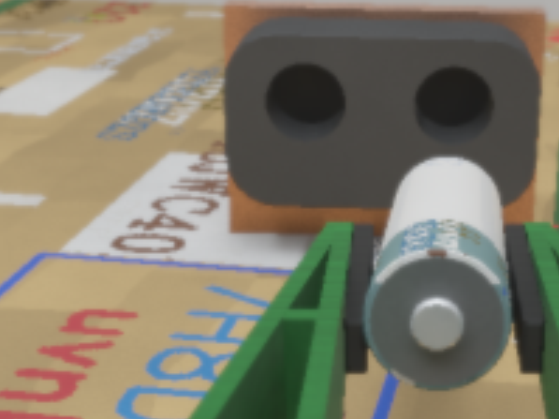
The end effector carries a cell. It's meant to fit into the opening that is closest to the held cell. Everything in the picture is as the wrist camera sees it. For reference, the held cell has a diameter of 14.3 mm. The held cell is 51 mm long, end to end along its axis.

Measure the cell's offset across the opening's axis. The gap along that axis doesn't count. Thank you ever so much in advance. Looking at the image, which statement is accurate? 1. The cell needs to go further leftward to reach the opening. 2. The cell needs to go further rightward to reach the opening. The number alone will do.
2
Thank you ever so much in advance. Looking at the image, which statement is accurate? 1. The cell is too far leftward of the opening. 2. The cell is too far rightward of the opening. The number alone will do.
1
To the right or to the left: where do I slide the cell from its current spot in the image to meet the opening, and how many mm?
To the right, 3.2 mm
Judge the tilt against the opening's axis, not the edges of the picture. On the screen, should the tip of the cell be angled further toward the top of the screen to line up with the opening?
Yes
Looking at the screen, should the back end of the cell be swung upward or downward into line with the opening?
downward
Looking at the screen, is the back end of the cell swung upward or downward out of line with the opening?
upward
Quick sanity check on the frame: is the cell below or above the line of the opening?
Above
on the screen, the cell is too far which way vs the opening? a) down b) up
b
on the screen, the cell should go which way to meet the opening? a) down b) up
a
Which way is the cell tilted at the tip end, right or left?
Right
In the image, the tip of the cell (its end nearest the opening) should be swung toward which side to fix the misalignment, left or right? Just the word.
left
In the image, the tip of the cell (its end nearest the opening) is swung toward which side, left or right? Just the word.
right
